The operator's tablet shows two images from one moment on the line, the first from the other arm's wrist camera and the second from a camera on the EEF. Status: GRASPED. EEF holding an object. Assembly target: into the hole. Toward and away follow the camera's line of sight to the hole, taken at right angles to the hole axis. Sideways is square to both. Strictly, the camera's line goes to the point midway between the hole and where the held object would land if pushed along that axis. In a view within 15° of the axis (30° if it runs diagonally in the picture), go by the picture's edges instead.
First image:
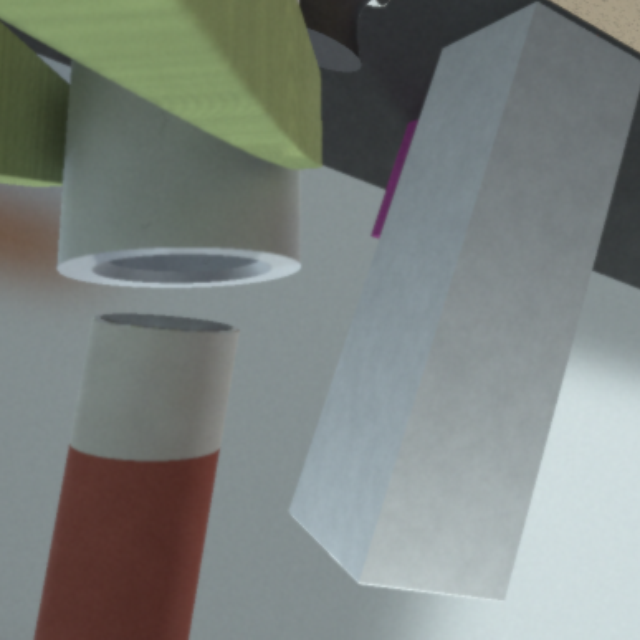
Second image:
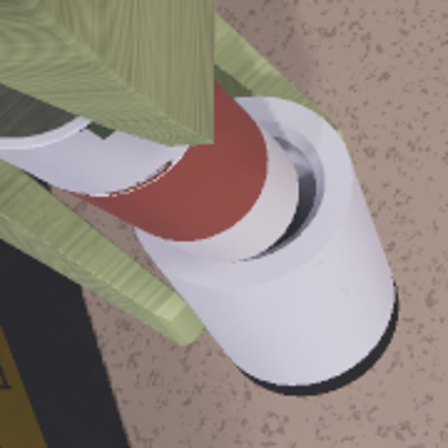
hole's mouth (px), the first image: [185, 269]
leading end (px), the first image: [168, 321]
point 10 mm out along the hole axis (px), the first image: [183, 334]
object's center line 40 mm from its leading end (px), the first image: [123, 586]
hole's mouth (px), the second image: [243, 188]
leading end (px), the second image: [228, 194]
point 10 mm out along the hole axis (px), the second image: [226, 158]
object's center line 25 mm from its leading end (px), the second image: [174, 155]
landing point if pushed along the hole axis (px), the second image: [240, 215]
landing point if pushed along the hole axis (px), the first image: [170, 274]

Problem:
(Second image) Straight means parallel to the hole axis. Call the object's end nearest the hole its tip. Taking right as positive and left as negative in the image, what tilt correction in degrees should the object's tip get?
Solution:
-8°

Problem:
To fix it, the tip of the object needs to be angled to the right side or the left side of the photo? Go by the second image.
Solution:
It needs to be angled to the left side.

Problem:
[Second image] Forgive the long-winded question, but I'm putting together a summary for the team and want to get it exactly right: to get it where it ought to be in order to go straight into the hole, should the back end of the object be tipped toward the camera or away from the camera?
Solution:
Away

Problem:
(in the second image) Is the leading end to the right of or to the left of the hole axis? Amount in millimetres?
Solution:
left, 2.3 mm

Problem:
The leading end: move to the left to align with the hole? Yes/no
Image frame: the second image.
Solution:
no

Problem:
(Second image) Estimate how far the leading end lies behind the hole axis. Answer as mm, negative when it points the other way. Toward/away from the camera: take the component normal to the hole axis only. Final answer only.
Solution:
-4.2

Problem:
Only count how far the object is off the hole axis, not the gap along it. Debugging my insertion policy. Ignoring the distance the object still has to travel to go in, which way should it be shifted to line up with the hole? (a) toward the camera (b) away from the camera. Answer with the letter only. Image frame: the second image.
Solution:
b

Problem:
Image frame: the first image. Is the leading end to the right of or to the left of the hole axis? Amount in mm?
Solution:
left, 2.2 mm
